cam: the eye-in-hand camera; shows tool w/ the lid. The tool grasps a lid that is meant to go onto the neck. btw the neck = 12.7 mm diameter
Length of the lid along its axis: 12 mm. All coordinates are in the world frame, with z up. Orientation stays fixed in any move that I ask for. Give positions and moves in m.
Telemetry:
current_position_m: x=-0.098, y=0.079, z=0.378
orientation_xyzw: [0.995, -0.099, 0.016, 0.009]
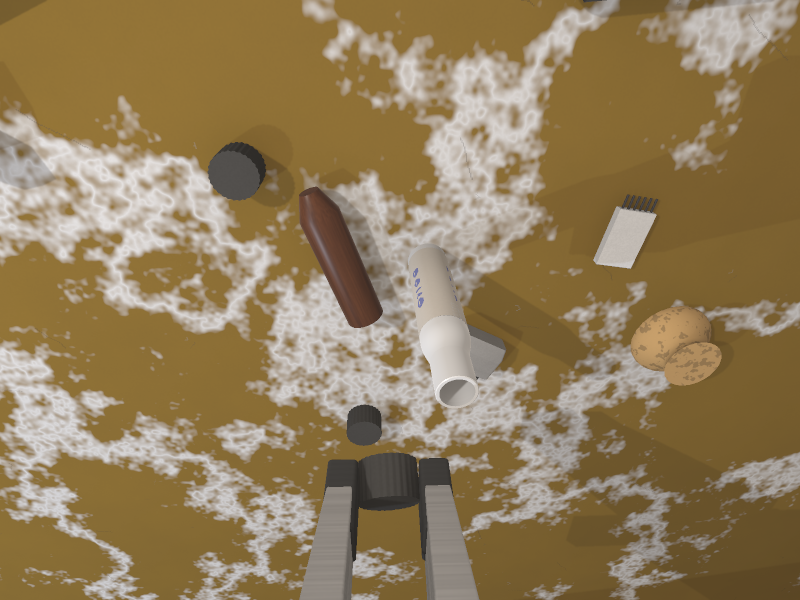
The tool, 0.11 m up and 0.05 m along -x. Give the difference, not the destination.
x=-0.050, y=0.000, z=0.110
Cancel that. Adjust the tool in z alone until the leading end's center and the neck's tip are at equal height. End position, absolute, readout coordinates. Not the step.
x=-0.098, y=0.079, z=0.375
